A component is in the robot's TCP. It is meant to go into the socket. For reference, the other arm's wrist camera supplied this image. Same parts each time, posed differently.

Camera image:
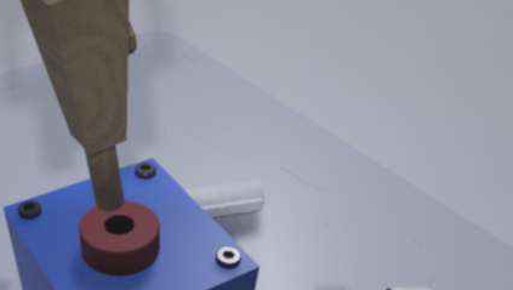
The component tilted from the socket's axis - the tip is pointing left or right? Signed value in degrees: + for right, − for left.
6
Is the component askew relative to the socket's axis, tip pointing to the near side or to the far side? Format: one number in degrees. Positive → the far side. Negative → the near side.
-1
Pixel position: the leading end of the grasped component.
(110, 202)
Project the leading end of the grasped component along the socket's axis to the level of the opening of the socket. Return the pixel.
(112, 234)

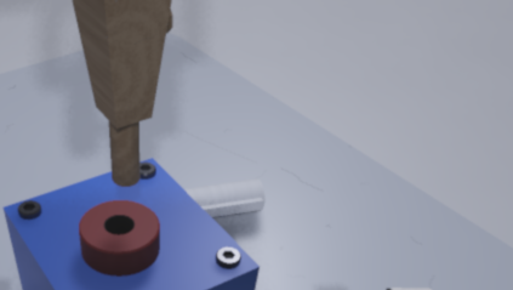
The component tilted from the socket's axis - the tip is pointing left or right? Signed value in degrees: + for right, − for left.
0
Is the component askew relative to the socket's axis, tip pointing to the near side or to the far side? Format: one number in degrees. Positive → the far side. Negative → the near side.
0
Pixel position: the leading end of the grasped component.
(125, 178)
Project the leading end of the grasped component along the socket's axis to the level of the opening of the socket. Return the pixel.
(127, 215)

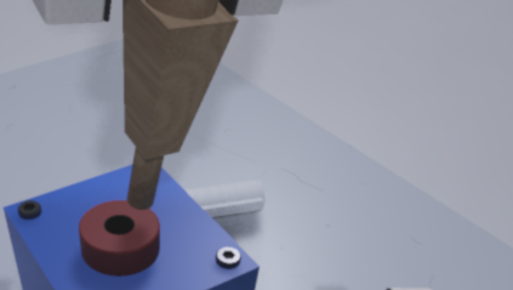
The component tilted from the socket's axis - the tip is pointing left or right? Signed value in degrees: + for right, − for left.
-9
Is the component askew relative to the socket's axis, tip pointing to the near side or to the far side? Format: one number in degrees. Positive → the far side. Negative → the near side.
4
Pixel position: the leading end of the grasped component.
(140, 200)
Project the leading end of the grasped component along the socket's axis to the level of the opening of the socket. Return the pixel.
(140, 219)
